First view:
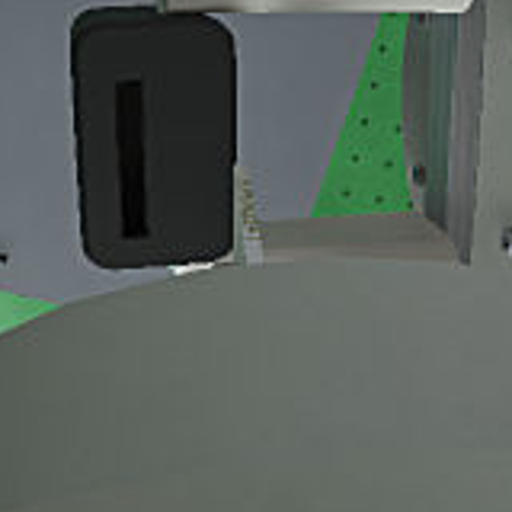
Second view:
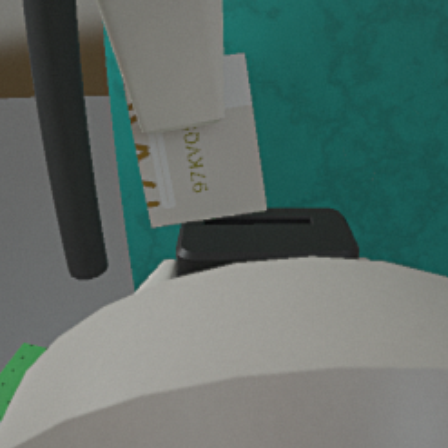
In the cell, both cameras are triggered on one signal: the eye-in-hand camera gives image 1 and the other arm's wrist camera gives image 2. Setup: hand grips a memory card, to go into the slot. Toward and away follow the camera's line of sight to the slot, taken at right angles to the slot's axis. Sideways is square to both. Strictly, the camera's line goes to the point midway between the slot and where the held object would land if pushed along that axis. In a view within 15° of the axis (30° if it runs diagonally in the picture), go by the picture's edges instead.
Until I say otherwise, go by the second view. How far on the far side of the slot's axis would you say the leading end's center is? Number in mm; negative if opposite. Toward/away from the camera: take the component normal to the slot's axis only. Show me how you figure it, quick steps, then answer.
The second view: leading end at [209, 217], slot at [258, 220]
The first view: leading end at [240, 235], slot at [131, 160]
Let g be the gap along the axis, d the offset away from the second view's camera, and s the offset to the right in the second view
s ≈ -10.9 mm
In the second view it looks 0.4 mm out along the axis: 0.91 g + 0.42 d + 0.02 s = 0.4
In the first view it looks 12.9 mm across the axis (right is positive): -0.97 d + 0.23 s = 12.9
Solving: g = 8.0 mm, d = -15.9 mm
Answer: -15.9
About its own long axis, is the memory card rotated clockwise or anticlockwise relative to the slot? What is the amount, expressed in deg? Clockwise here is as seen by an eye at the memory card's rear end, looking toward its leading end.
Anticlockwise, 1 deg
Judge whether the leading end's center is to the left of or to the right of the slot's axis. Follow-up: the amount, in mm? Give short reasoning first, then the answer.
Leading end at [209, 217], slot at [258, 220]
Gap along the axis ≈ 8.0 mm
Pushed straight in, it lands at [210, 252]
Its miss has a component of 48.0 px to the left
Scale that way ≈ 4.4 px/mm
Offset = 48.0 / 4.4 = 10.9 mm
Answer: Left, 10.9 mm
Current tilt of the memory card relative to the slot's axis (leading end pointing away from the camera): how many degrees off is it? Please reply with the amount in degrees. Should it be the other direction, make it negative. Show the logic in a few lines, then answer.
If it were straight, the memory card would be seen about 65° from end-on
It's seen about 73° from end-on
Its rear end leans 73 - 65 = 8° further from the camera, so its leading end points nearer to the camera
Answer: -8
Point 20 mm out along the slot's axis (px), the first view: [142, 195]
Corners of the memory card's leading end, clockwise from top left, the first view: [233, 164], [246, 164], [246, 300], [233, 300]
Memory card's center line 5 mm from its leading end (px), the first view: [241, 250]
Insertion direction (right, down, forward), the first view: [-0.13, -0.34, 0.93]
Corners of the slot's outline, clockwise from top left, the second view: [205, 217], [309, 216], [312, 223], [204, 224]
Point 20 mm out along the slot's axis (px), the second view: [259, 140]
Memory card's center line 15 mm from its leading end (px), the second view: [196, 146]
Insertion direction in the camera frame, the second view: [0.00, 0.88, 0.48]
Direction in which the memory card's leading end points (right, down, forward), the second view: [0.14, 0.92, 0.37]
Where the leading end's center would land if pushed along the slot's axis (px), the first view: [231, 219]
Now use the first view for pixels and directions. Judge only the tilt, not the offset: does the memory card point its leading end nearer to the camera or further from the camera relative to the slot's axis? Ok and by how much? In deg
Nearer, 5 deg
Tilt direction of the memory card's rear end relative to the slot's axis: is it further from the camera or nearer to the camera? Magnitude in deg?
Further, 5 deg
